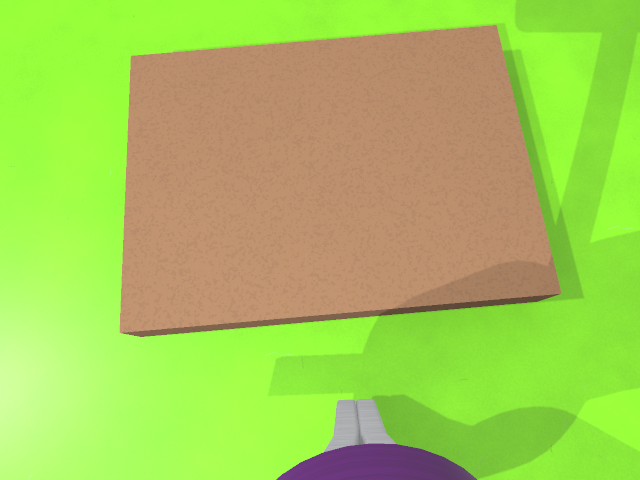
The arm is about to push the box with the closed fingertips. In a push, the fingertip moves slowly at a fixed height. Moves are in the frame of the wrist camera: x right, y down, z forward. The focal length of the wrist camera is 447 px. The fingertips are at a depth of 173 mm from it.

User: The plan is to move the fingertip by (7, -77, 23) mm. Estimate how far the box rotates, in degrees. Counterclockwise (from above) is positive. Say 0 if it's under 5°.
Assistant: 9
